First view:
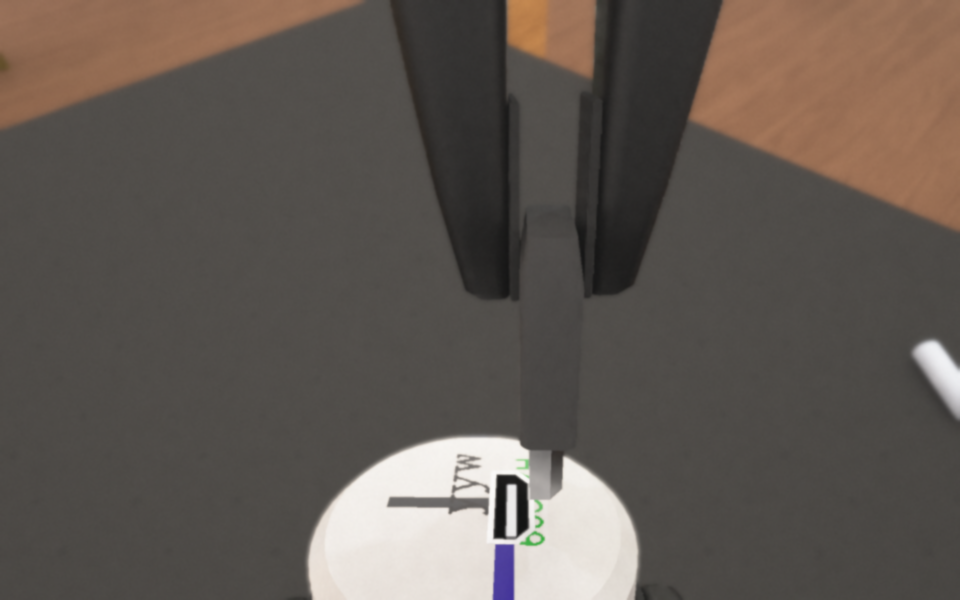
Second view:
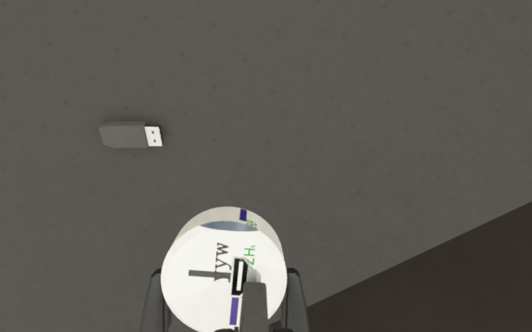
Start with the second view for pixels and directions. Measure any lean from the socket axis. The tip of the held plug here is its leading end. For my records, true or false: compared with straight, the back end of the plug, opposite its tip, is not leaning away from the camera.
False
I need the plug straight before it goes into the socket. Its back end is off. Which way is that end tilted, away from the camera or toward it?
Away from the camera.
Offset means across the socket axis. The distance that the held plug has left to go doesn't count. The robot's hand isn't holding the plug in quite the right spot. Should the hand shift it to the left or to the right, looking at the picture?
It should shift it to the left.
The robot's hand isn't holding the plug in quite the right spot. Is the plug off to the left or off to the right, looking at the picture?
It's off to the right.
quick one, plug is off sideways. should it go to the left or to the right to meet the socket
to the left
